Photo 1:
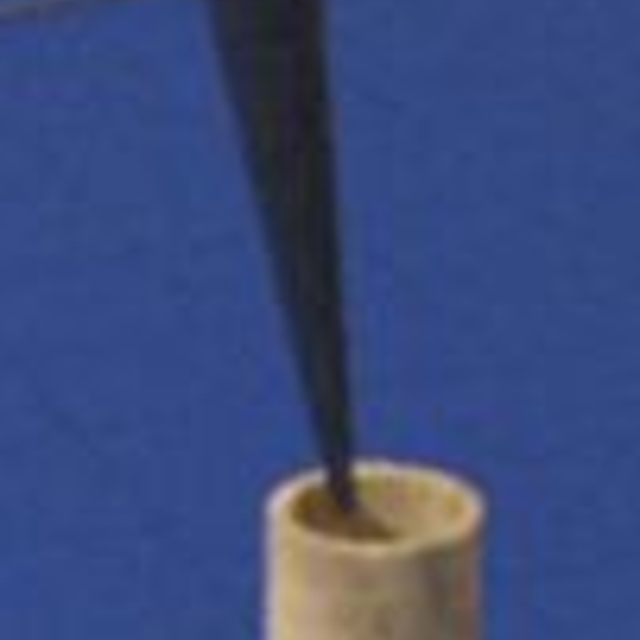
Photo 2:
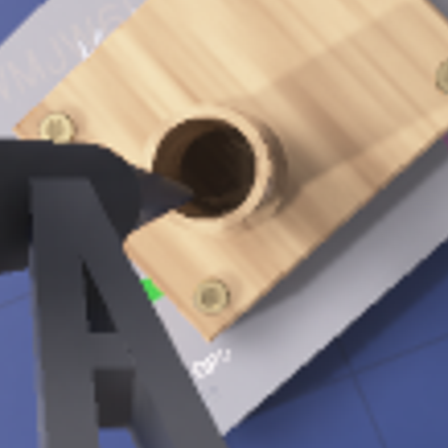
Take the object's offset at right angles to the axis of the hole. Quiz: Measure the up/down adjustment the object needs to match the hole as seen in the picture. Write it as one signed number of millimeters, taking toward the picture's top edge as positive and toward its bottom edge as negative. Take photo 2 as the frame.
+3.4 mm
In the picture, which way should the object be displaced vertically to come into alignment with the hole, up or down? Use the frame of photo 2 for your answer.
Up
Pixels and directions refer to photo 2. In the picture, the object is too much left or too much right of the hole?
Too much left
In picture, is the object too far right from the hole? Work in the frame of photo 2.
No
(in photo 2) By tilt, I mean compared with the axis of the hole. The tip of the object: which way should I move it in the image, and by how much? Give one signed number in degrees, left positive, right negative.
8°
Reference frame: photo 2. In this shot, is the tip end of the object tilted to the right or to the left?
It's tilted to the right.
